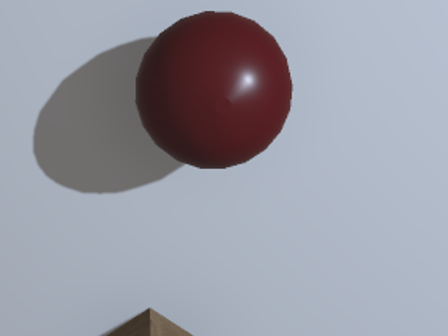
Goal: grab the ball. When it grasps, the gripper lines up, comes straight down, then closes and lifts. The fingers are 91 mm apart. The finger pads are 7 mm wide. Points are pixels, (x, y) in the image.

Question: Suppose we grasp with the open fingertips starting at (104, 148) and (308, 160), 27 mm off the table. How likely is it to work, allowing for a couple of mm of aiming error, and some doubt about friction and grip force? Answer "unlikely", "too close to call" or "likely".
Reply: unlikely
